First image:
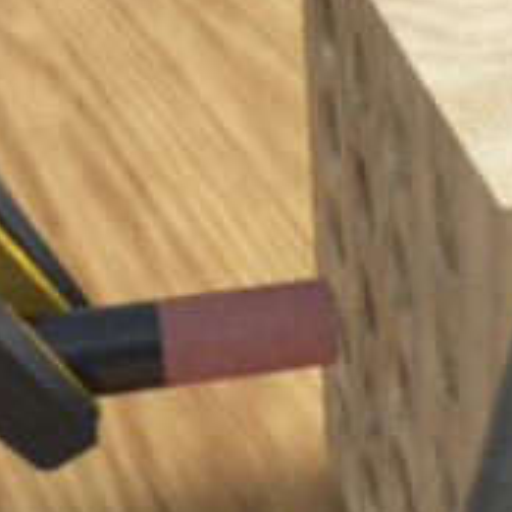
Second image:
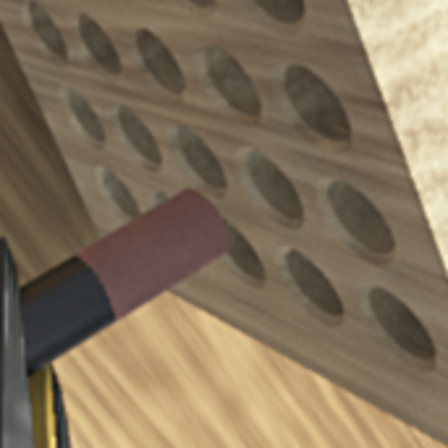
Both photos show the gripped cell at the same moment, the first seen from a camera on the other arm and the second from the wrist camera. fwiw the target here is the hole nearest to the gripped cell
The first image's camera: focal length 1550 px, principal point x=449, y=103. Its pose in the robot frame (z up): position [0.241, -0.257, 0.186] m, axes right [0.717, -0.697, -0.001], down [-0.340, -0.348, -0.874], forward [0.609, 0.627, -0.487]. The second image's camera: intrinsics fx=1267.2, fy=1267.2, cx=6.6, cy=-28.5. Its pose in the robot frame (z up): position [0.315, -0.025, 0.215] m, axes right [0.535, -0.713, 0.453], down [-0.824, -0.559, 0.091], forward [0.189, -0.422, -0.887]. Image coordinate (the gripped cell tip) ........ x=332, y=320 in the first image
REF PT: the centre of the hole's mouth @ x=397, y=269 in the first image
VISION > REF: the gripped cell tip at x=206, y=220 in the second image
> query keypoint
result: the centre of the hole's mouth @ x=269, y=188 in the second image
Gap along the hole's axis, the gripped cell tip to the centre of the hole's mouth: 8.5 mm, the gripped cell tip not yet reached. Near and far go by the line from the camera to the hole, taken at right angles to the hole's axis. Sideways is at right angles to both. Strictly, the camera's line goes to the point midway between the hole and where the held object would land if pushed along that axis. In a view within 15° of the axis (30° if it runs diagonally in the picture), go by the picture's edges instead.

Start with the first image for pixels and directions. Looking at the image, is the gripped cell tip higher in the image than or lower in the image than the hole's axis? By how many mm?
4 mm lower

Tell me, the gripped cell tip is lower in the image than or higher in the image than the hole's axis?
lower

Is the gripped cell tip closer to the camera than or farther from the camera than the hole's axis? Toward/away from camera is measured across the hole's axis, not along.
farther

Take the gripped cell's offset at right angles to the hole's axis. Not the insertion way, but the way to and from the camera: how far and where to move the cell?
2 mm closer to the camera

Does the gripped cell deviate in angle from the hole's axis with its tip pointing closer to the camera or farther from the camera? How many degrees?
5° closer
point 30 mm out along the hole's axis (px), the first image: x=145, y=315
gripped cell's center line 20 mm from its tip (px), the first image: x=162, y=343
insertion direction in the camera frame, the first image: [0.95, -0.15, 0.26]
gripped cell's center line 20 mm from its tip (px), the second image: x=91, y=290
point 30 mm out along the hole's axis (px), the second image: x=103, y=313
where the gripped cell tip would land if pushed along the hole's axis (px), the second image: x=250, y=187
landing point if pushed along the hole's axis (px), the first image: x=400, y=307
